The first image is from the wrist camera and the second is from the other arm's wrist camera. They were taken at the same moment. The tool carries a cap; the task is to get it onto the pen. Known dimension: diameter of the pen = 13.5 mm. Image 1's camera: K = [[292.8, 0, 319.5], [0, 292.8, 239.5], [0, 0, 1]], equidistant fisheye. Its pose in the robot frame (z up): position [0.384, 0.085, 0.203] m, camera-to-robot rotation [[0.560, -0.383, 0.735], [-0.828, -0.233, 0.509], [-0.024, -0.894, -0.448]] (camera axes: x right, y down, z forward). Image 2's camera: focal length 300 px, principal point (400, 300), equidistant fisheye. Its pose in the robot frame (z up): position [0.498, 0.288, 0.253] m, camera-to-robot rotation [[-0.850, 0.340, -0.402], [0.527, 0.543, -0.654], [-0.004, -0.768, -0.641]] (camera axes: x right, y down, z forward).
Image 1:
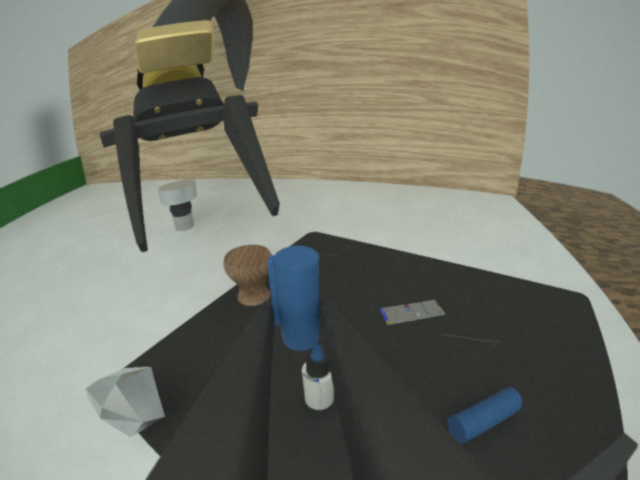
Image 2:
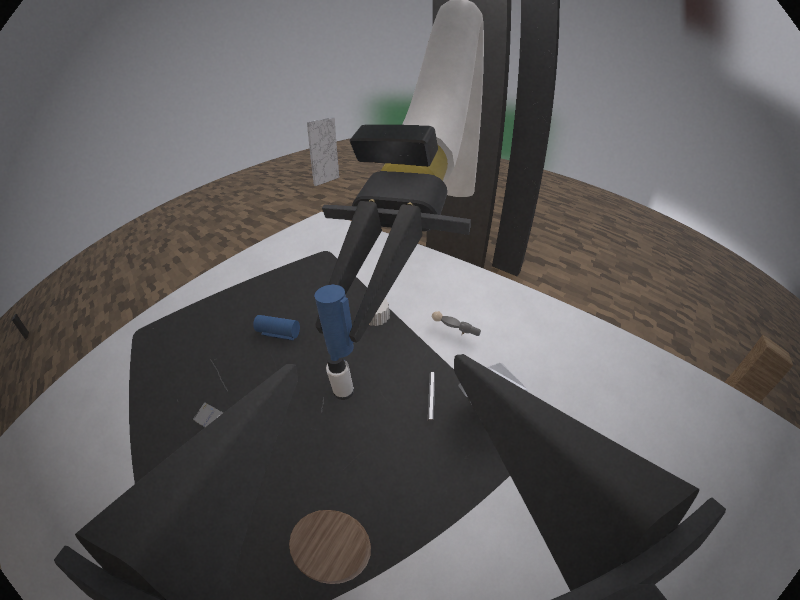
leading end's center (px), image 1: (300, 337)
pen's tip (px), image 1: (316, 347)
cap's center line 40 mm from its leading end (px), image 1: (296, 270)
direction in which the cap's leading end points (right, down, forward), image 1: [0.00, 0.88, 0.48]
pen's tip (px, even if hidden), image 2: (333, 351)
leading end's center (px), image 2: (340, 348)
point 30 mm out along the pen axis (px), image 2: (326, 321)
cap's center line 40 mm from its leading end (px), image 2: (331, 302)
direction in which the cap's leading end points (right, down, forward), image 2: [0.01, 0.79, 0.61]
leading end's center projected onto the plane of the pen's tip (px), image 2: (342, 355)
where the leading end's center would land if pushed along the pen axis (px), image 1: (301, 347)
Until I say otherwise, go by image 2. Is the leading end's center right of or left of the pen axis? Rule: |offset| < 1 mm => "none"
right
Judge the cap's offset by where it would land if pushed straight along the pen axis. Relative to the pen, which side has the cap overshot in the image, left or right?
Right
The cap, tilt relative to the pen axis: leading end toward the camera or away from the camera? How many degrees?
toward, 2.3°
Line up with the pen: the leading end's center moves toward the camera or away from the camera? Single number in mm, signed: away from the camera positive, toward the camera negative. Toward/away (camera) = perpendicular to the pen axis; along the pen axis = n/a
5.5
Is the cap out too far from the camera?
No
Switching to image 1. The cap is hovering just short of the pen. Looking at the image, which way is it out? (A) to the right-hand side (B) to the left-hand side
B
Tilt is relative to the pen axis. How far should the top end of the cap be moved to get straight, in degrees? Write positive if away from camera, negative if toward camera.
+2.0°
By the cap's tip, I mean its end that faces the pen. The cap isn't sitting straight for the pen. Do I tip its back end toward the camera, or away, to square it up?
Away
